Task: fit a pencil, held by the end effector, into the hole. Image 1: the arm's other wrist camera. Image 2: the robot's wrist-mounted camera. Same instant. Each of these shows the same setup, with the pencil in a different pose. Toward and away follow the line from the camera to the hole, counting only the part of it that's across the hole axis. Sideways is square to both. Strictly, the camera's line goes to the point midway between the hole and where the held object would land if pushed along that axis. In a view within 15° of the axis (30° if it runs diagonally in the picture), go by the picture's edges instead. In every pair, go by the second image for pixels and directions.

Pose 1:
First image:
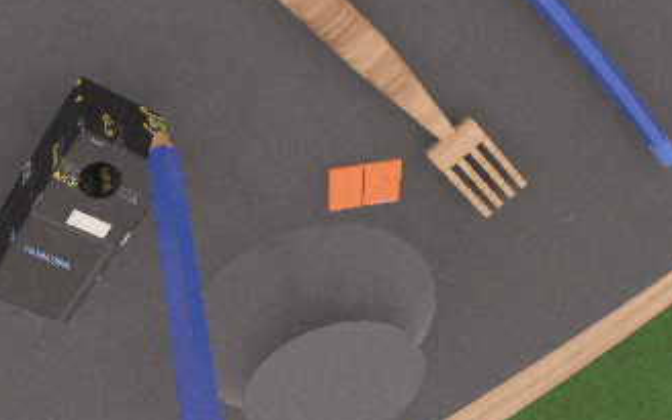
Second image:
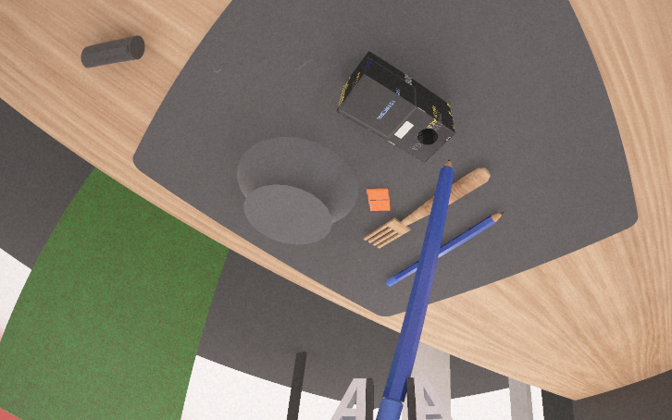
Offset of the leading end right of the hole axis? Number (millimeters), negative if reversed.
10.2
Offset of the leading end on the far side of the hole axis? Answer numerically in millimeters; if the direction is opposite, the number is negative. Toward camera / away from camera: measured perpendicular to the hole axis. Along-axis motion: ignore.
17.7
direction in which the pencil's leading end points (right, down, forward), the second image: [0.27, -0.74, 0.62]

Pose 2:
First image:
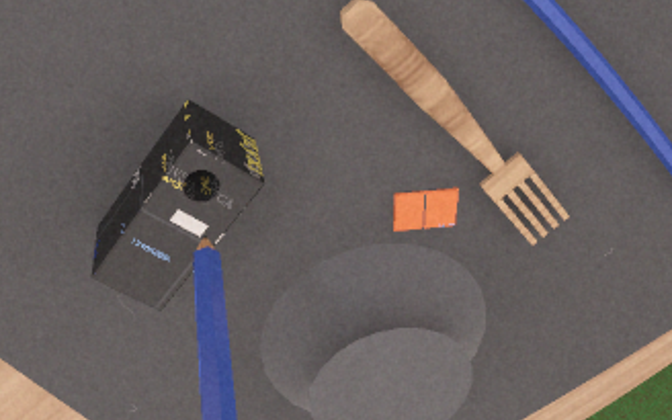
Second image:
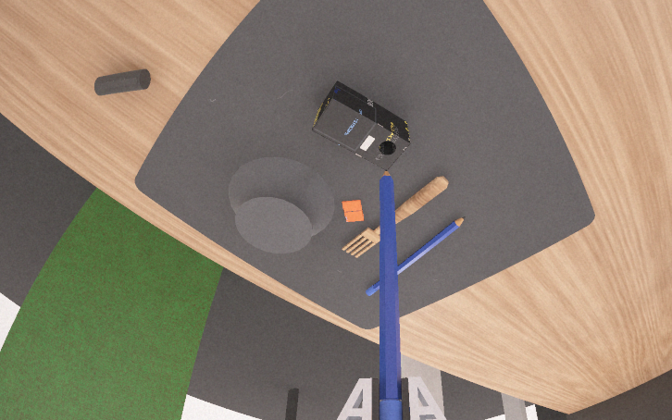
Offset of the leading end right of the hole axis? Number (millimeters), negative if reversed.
-1.4
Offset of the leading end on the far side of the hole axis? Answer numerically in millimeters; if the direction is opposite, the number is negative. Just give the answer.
-0.2
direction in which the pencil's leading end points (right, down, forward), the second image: [0.01, -0.70, 0.71]

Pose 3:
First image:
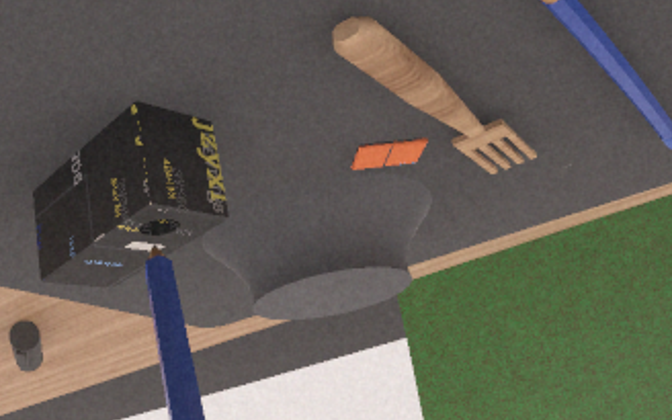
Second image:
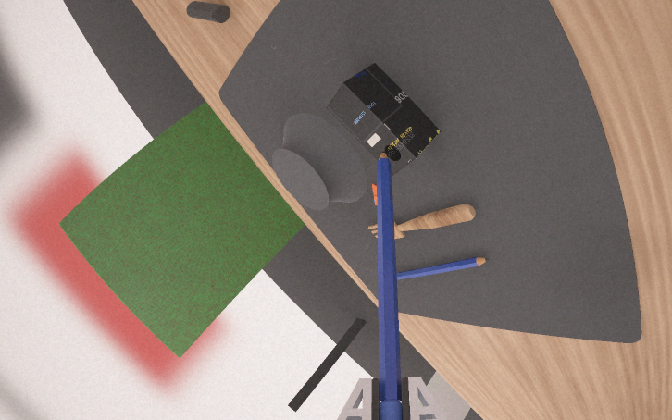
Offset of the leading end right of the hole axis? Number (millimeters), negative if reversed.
-4.4
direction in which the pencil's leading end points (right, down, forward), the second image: [0.00, -0.78, 0.63]

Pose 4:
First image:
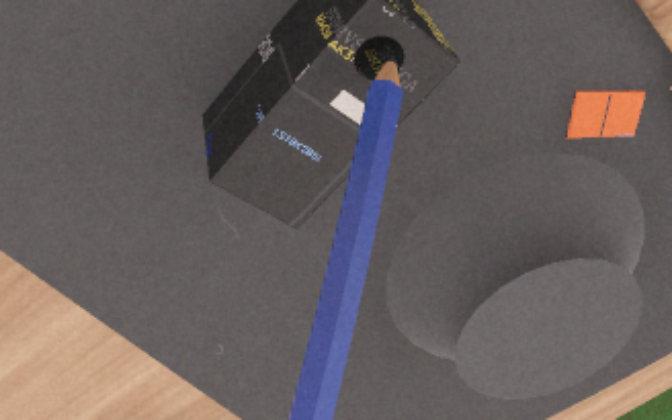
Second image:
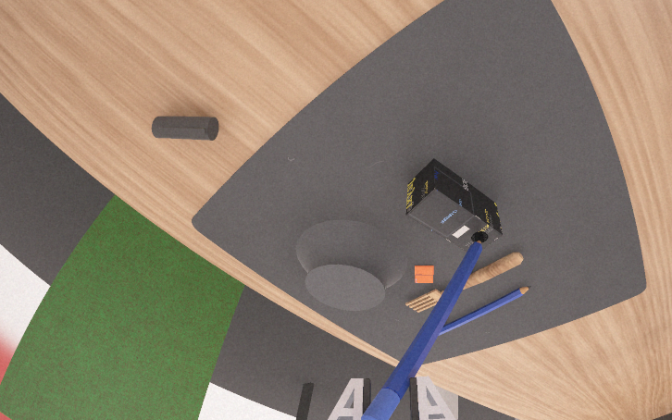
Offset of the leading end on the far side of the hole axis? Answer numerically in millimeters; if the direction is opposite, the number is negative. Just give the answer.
2.8
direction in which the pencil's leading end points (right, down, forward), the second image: [0.47, -0.36, 0.81]
